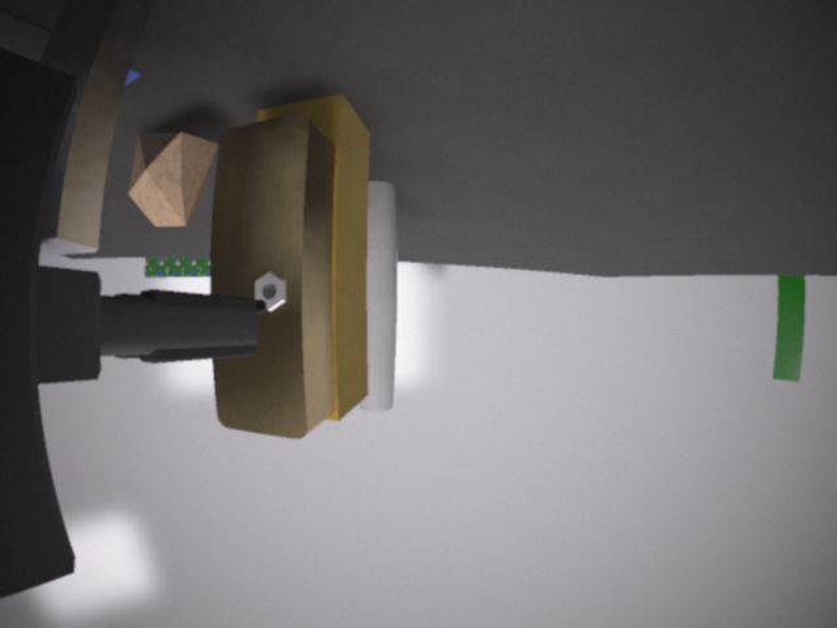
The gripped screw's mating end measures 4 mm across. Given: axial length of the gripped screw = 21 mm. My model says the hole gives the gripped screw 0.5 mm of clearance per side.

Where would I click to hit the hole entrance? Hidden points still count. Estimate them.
(269, 290)
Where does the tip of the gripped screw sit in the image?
(260, 306)
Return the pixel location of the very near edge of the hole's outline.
(276, 290)
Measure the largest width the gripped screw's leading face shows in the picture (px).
15 px
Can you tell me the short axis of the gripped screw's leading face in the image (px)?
13 px
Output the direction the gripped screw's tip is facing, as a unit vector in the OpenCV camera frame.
[0.10, -0.15, 0.98]
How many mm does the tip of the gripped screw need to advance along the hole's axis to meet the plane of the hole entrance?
6.8 mm
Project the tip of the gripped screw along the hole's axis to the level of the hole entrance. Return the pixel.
(273, 305)
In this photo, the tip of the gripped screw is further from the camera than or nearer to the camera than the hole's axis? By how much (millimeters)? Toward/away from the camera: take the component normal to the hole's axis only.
nearer, 1.4 mm
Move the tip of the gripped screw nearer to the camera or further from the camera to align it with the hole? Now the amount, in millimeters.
further, 1.4 mm
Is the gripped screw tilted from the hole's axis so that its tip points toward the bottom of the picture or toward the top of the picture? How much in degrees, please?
Hard to tell from this view: probably between 24.0 degrees up and 10.0 degrees down. A closer look or another angle would help.
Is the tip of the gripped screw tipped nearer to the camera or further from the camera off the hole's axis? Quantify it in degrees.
Hard to tell from this view: probably between 17.0 degrees nearer and 23.0 degrees further. I'd look again from closer, or from another side.
